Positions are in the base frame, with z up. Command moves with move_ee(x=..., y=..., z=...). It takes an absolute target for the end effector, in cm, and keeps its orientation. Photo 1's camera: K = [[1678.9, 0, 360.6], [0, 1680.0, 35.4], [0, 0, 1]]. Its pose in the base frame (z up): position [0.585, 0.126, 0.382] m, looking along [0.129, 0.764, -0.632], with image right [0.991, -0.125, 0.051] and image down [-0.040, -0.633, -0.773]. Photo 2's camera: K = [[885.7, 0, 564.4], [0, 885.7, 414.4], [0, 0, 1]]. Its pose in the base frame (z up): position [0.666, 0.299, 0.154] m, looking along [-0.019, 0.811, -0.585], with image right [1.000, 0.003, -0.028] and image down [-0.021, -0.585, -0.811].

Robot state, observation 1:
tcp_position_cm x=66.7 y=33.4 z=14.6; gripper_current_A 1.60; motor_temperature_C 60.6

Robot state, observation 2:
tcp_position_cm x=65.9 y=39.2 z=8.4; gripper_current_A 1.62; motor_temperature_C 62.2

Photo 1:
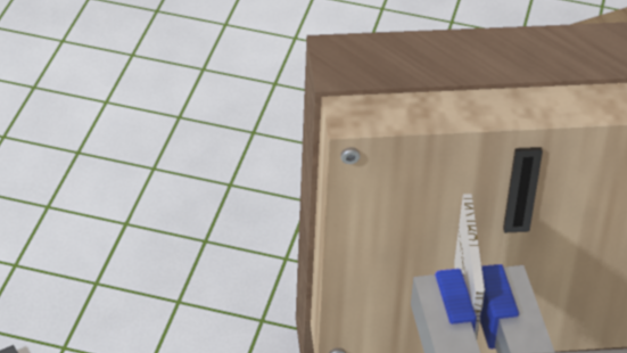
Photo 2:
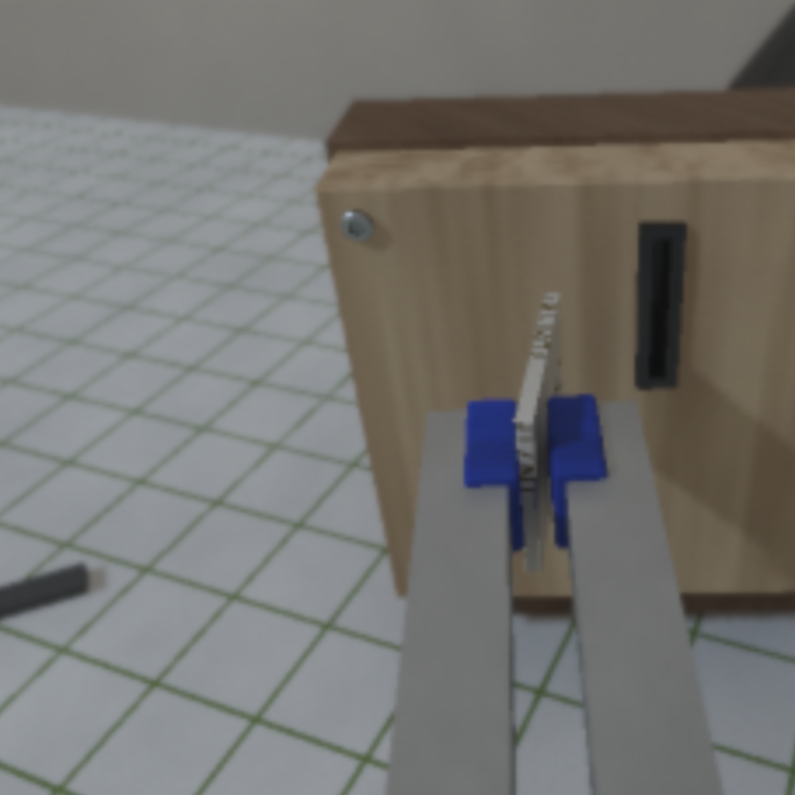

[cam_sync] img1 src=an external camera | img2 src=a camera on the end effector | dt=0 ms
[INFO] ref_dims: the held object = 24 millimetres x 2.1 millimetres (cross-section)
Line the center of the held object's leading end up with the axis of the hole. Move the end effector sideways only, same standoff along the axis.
move_ee(x=67.5, y=39.2, z=8.9)

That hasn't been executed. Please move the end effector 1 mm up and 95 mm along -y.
move_ee(x=65.9, y=29.7, z=8.5)

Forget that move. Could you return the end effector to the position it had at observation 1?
move_ee(x=66.7, y=33.4, z=14.6)
